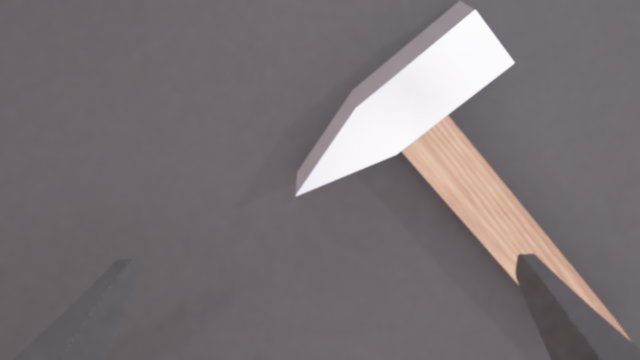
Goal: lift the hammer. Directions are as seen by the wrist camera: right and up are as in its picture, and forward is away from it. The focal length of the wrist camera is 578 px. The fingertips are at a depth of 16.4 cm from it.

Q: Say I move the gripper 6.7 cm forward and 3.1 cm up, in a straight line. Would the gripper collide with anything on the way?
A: Yes.
